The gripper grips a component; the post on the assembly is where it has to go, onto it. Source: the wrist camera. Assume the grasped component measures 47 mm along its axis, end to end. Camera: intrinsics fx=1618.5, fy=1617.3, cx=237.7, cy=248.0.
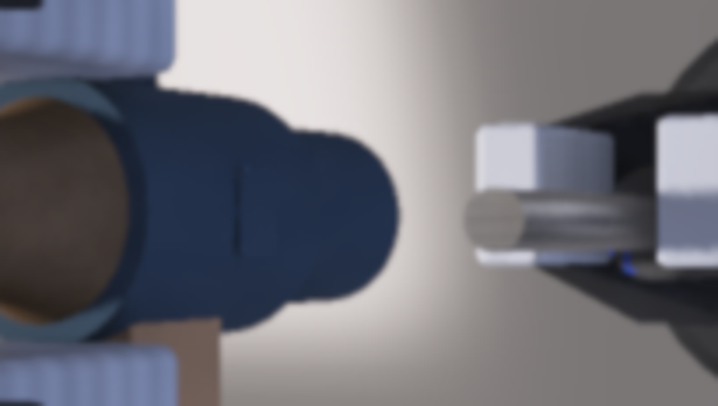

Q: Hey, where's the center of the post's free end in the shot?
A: x=493, y=219
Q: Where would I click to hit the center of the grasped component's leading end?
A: x=326, y=216
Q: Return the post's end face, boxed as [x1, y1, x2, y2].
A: [463, 186, 524, 252]
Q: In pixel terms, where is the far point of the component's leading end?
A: x=255, y=215
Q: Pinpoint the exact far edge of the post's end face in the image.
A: x=463, y=219
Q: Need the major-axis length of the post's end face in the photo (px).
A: 66 px
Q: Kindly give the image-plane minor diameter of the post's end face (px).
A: 61 px
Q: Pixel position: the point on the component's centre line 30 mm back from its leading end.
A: x=75, y=211
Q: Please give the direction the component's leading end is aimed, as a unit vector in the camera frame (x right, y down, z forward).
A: [0.56, -0.01, 0.83]
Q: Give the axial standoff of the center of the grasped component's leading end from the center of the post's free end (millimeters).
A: 30.0 mm
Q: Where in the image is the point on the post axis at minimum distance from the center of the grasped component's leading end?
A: x=326, y=216
